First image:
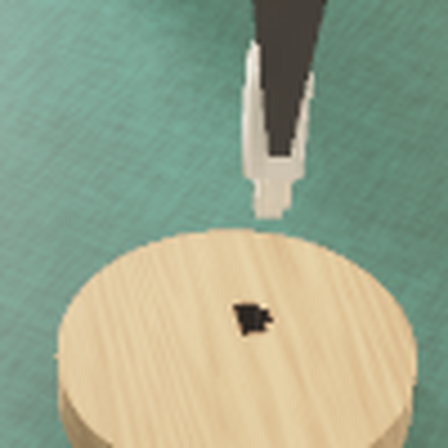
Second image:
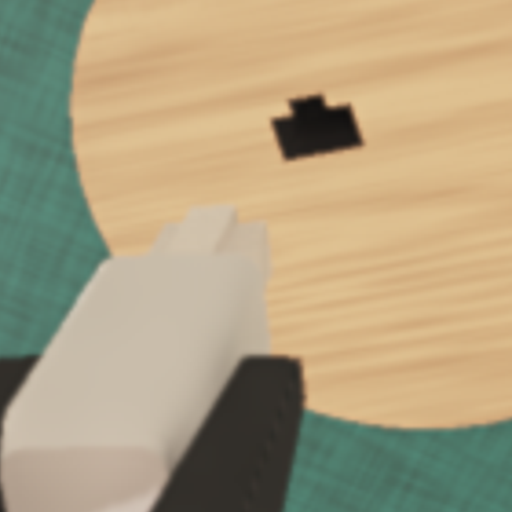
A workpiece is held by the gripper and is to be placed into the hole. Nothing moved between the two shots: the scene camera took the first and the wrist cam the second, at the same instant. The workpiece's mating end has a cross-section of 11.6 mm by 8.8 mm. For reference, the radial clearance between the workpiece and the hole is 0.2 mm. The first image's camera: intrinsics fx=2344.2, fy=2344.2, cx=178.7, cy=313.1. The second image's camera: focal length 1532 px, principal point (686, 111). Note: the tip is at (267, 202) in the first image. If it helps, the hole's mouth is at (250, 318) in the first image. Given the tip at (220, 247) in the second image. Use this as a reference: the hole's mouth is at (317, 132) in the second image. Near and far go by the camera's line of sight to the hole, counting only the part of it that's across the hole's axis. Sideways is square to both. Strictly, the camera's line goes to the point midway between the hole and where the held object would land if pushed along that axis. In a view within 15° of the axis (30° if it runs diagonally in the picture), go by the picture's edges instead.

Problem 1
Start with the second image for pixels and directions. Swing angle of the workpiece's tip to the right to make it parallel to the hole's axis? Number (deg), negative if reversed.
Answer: 1
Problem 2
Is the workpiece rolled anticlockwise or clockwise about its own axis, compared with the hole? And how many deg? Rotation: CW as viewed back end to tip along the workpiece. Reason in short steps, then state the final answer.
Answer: Across its tip, its midline runs from (169, 248) to (270, 246)
Matched to the hole, that would run from (172, 257) to (268, 237)
So it's rolled about 12° clockwise
Final answer: clockwise, 12 degrees
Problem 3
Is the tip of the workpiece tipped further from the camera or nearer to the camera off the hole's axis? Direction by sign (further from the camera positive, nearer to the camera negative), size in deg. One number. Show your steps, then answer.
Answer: Tip at (220, 247)
30 mm back along its center line: (147, 390)
If it were straight, that would be at (135, 396)
The difference has a component of 10.7 px nearer to the camera
At about 8.28 px/mm, that's 10.7 / 8.28 = 1.3 mm
Its back end leans asin(1.3 / 30) = 2° that way, so its tip points further from the camera
Final answer: 2
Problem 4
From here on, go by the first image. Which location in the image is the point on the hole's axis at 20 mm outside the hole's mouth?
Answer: (253, 261)
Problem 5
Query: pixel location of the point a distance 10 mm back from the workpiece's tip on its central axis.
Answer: (269, 173)
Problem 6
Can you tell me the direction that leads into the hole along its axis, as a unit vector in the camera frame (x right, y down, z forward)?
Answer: [-0.02, 0.72, 0.69]
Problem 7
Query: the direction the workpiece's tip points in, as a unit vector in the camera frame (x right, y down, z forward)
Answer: [-0.04, 0.69, 0.72]
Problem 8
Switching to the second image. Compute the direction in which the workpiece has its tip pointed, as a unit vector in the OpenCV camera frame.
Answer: [-0.04, -0.39, 0.92]
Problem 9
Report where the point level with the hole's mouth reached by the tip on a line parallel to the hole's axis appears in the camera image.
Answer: (295, 113)
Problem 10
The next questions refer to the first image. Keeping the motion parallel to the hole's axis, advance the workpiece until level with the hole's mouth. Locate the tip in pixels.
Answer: (261, 311)
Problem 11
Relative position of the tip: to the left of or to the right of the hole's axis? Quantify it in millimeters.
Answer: right, 2.7 mm
